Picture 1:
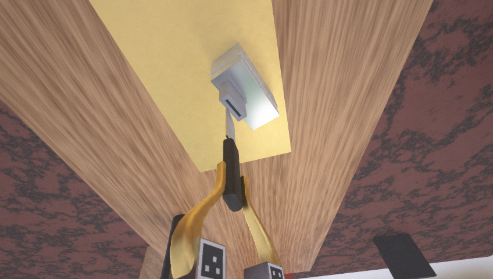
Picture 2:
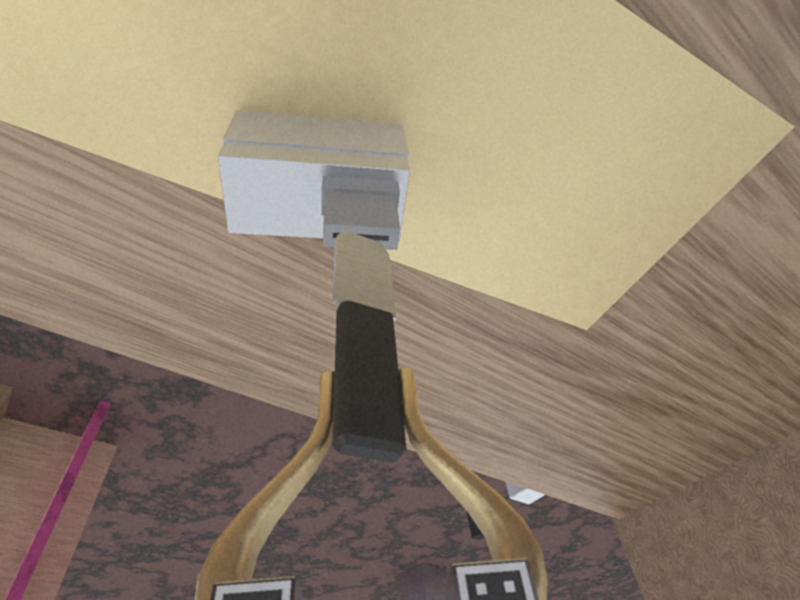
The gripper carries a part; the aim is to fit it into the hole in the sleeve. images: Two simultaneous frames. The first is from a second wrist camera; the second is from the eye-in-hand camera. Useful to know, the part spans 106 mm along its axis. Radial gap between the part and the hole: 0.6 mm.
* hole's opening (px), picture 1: [233, 108]
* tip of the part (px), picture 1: [230, 114]
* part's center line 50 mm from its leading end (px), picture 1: [231, 147]
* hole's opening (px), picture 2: [361, 237]
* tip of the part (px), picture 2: [362, 237]
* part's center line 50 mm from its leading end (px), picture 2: [365, 314]
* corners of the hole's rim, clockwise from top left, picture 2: [333, 233], [389, 236], [388, 241], [333, 238]
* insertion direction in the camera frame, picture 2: [-0.08, -0.66, 0.75]
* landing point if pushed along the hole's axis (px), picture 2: [362, 228]
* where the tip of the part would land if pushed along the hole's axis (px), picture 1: [229, 110]

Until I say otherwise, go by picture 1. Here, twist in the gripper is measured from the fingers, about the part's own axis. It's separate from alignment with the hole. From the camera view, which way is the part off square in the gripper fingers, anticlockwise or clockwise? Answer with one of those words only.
clockwise

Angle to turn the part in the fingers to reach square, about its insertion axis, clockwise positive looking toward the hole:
-24°

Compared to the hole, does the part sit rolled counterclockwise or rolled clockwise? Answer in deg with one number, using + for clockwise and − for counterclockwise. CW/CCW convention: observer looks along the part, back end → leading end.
19

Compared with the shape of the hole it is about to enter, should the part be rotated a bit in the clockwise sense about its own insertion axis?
No

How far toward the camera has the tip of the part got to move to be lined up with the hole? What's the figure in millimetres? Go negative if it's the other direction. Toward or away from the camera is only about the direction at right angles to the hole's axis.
2.7
